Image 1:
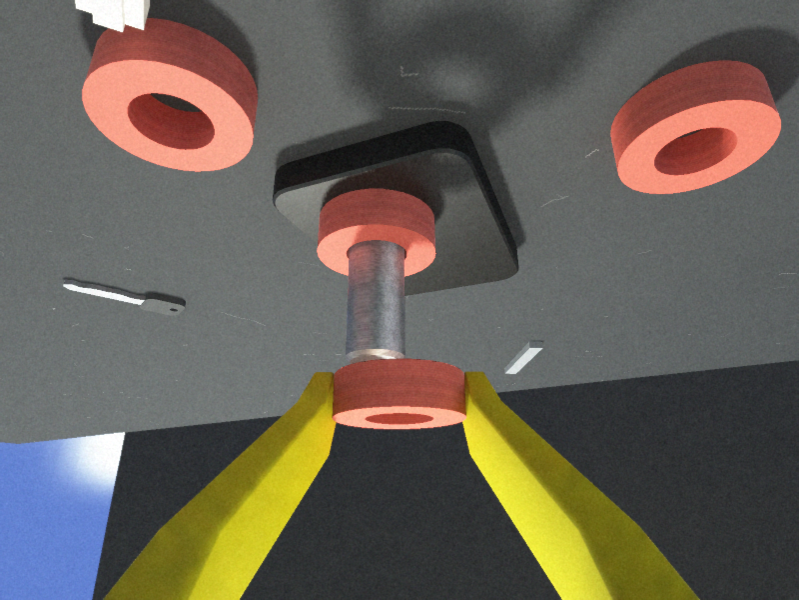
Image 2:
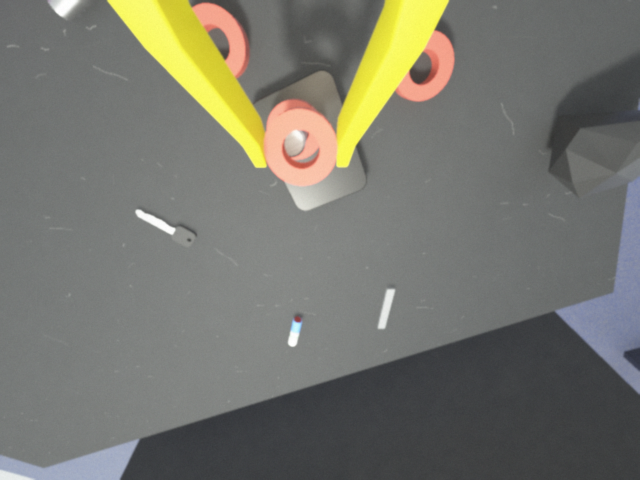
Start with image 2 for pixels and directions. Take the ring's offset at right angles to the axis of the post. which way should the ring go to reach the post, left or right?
left
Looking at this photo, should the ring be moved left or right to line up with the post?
It should be moved left.
